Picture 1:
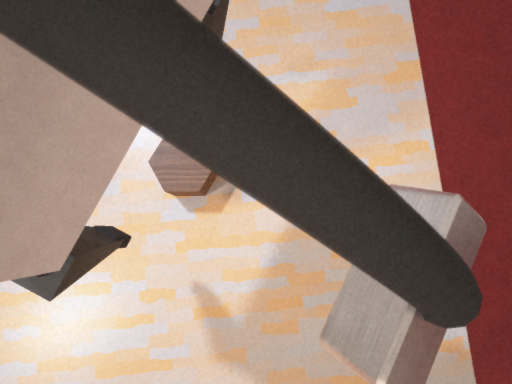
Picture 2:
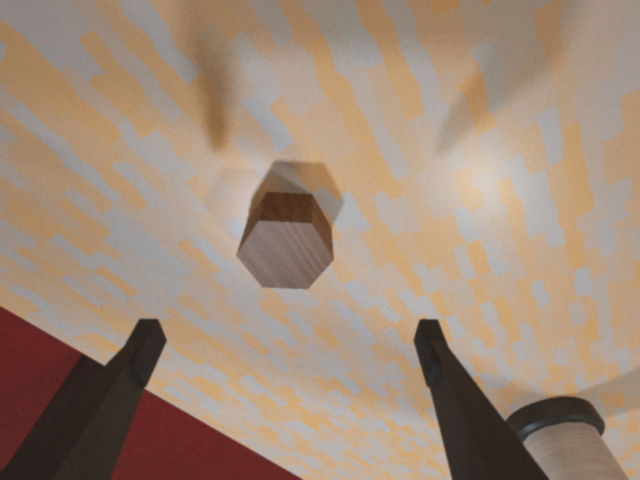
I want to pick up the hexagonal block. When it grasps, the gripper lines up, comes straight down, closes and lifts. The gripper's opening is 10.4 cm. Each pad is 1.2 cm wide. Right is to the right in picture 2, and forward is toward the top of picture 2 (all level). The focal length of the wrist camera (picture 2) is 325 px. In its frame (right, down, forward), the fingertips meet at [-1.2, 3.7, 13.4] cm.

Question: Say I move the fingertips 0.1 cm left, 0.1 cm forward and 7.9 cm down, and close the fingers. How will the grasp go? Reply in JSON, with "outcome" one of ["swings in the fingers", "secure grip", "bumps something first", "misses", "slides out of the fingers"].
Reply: {"outcome": "secure grip"}

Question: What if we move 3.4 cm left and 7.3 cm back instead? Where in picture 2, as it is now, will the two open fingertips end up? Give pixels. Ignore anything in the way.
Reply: [137, 418] and [329, 417]
